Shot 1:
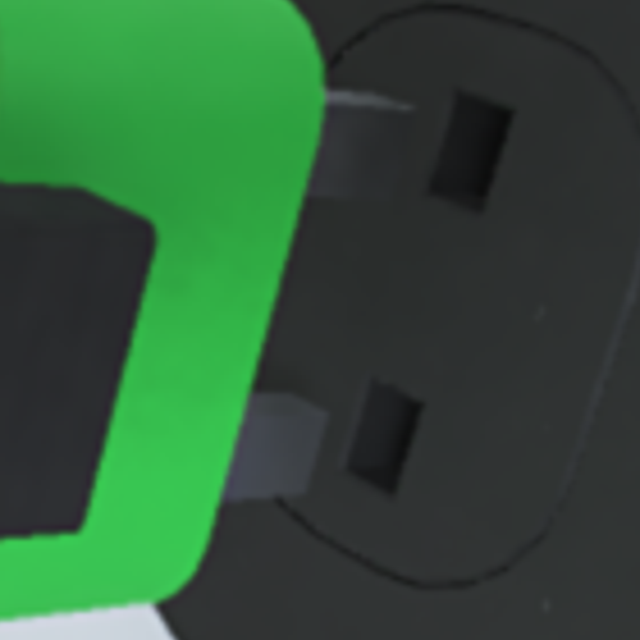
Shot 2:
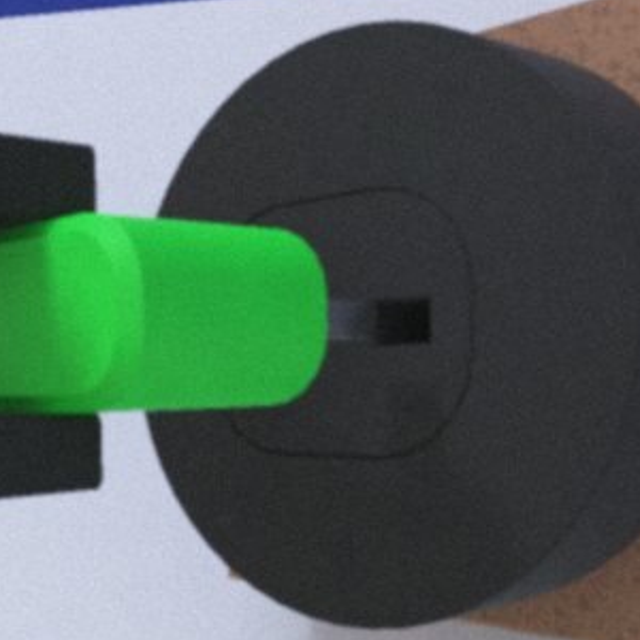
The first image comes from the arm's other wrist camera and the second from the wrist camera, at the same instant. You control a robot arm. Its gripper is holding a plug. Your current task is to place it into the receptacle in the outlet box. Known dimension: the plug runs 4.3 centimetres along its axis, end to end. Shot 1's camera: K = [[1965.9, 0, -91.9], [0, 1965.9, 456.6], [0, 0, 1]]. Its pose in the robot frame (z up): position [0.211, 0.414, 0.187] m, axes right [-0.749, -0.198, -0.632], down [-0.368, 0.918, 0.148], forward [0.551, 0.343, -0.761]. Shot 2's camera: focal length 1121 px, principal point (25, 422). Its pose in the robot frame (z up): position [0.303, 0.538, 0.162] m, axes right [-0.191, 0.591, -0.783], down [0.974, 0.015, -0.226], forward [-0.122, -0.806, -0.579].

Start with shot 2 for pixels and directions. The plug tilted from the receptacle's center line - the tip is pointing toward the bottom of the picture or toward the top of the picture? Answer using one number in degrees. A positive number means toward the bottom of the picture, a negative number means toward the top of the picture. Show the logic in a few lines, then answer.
Tip at (281, 326)
30 mm back along its center line: (93, 323)
If it were straight, that would be at (93, 323)
The difference has a component of 0.5 px toward the top of the picture
At about 9.39 px/mm, that's 0.5 / 9.39 = 0.1 mm
Its tail end leans asin(0.1 / 30) = 0° that way
Final answer: 0

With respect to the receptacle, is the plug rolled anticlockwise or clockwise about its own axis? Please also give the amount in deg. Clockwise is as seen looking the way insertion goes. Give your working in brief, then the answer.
Across its tip, its midline runs from (281, 309) to (281, 342)
Matched to the receptacle, that would run from (281, 309) to (281, 342)
So it's rolled about 0°
Final answer: 0°

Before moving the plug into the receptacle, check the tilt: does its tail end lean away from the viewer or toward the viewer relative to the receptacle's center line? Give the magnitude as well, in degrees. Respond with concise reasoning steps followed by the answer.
Tip at (281, 326)
30 mm back along its center line: (93, 323)
If it were straight, that would be at (93, 323)
The difference has a component of 0.0 px away from the viewer
At about 5.99 px/mm, that's 0.0 / 5.99 = 0.0 mm
Its tail end leans asin(0.0 / 30) = 0° that way
Final answer: 0°

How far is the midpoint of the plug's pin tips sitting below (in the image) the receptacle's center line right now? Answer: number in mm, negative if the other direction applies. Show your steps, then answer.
Tip at (281, 326), receptacle at (326, 327)
Gap along the axis ≈ 8.5 mm
Pushed straight in, it lands at (326, 326)
Its miss has a component of 0.9 px toward the top of the picture
Scale that way ≈ 7.89 px/mm
Offset = 0.9 / 7.89 = 0.1 mm
Final answer: -0.1
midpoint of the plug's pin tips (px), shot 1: (343, 299)
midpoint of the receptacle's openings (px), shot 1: (421, 298)
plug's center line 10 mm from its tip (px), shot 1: (243, 299)
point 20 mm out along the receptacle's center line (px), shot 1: (226, 297)
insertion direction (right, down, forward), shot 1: [0.81, -0.04, 0.59]
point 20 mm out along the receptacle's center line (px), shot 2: (215, 326)
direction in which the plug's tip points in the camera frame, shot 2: [0.81, -0.04, 0.59]
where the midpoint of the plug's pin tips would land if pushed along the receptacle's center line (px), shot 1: (422, 299)
